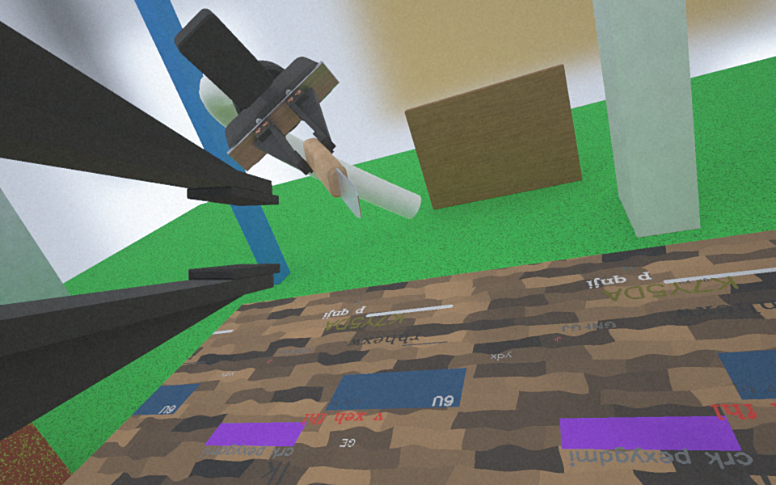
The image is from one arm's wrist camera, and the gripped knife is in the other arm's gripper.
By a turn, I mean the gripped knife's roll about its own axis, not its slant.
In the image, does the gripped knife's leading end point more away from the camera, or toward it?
toward
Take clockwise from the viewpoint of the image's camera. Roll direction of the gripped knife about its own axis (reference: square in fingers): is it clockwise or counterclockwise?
clockwise
